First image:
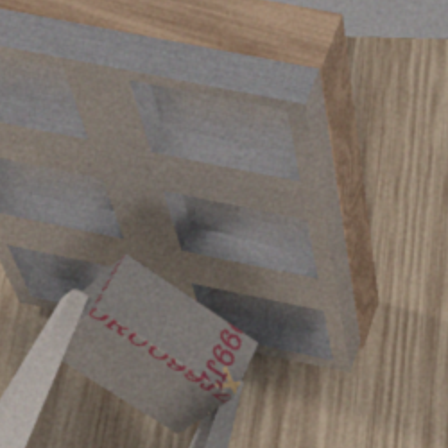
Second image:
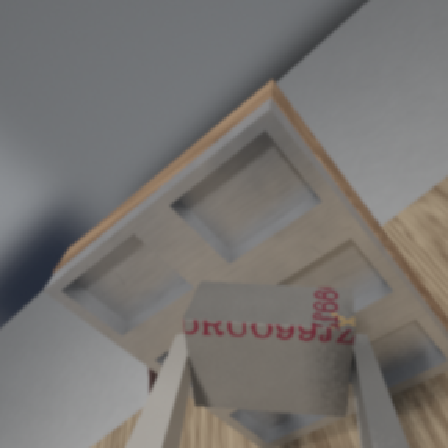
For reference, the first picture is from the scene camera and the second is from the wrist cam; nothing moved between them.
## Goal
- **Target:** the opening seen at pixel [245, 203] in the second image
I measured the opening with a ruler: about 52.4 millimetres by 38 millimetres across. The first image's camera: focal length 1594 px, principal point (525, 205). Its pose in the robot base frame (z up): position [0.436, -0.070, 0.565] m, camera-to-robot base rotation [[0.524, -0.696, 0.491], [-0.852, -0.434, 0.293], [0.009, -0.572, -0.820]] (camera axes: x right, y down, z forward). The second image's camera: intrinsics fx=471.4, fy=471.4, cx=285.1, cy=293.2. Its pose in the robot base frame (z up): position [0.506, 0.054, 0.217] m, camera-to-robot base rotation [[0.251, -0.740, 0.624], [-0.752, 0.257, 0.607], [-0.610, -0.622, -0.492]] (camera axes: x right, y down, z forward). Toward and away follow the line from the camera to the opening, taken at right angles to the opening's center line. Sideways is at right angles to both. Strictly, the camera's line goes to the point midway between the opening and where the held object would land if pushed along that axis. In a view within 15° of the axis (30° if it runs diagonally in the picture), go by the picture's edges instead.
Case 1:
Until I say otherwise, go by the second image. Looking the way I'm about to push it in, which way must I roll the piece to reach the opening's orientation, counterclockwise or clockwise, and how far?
Counterclockwise, 38°.
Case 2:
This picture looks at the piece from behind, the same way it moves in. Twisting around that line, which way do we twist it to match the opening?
Counterclockwise.
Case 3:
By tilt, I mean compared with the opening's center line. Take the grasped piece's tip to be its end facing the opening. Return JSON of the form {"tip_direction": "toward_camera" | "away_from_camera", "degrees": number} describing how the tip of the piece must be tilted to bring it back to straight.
{"tip_direction": "toward_camera", "degrees": 5}
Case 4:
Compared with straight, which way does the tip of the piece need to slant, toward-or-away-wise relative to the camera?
Toward the camera
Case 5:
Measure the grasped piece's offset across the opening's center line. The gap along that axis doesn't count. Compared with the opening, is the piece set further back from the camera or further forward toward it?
Further back
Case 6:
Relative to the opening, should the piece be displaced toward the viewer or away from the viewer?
Toward the viewer
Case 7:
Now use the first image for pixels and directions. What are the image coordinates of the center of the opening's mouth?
(216, 132)
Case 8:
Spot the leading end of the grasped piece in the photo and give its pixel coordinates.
(166, 319)
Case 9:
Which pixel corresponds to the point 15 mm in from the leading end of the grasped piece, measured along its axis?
(147, 356)
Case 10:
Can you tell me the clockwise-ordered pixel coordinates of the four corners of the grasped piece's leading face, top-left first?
(75, 297), (126, 253), (258, 342), (203, 380)
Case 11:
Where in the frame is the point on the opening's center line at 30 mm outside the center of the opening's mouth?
(184, 205)
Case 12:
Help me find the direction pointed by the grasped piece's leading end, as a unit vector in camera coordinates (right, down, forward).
[0.23, -0.71, 0.66]
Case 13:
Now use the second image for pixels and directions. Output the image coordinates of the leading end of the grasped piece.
(276, 328)
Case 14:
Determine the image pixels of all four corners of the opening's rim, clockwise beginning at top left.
(169, 205), (265, 130), (322, 201), (229, 264)
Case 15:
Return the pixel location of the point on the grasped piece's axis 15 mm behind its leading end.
(271, 356)
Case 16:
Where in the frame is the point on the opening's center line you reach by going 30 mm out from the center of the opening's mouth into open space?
(240, 241)
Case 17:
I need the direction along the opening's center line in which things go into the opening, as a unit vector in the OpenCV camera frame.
[0.00, -0.62, 0.78]
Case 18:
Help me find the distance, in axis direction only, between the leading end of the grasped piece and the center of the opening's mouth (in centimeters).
5.93
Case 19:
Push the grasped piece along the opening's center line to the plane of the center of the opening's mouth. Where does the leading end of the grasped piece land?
(278, 237)
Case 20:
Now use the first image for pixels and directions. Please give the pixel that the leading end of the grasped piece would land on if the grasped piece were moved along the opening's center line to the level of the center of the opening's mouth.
(228, 171)
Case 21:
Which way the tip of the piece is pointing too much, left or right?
It points too much to the right.
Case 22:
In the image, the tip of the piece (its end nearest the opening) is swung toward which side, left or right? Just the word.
right
